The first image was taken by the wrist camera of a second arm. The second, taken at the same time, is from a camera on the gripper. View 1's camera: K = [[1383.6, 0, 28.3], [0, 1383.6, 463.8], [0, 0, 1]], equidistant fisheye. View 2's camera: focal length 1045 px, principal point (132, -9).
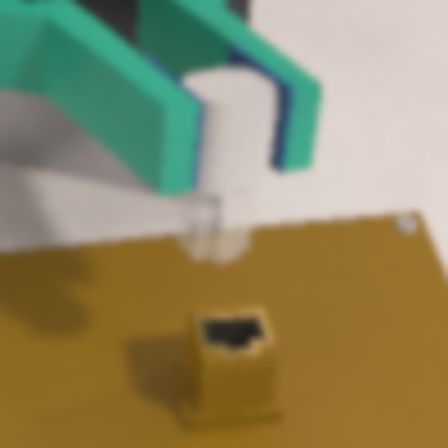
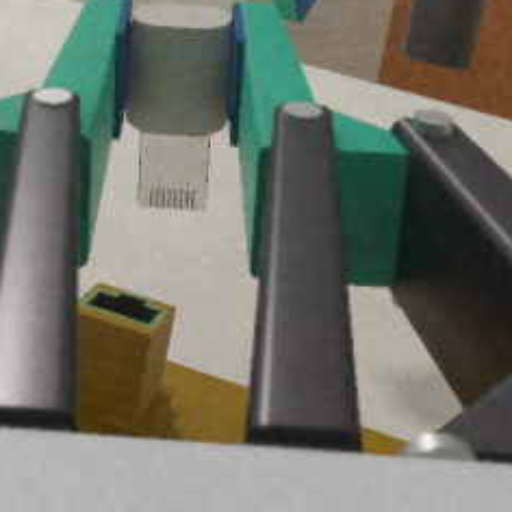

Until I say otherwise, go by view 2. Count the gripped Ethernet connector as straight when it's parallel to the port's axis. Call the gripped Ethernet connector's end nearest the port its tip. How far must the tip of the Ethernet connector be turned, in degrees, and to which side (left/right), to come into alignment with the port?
7 degrees, left

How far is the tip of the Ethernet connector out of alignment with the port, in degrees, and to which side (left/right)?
7 degrees, right

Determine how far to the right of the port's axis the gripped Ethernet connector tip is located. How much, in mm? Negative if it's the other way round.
5

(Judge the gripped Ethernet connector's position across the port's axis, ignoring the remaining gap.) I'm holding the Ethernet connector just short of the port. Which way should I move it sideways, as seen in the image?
Left.

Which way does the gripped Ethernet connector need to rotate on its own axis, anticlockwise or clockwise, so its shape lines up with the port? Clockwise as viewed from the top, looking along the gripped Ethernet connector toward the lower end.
clockwise

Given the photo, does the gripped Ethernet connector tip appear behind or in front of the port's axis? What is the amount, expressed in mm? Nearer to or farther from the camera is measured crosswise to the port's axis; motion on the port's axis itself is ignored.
in front, 3 mm

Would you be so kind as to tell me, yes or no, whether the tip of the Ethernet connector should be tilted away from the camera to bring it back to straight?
No

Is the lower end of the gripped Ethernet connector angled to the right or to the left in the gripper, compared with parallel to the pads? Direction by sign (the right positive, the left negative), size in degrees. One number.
0
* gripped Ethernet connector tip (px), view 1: (212, 247)
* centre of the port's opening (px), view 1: (234, 329)
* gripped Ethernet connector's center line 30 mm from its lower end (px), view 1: (227, 103)
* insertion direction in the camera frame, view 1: [0.04, 0.61, 0.80]
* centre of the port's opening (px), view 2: (123, 307)
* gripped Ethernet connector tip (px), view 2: (172, 201)
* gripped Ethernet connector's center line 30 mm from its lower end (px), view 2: (180, 35)
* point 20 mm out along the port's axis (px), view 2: (144, 200)
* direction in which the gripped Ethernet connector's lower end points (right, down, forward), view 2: [-0.04, 0.96, 0.28]
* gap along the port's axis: 22 mm
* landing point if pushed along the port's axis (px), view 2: (148, 320)
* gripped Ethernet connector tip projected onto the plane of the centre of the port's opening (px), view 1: (205, 326)
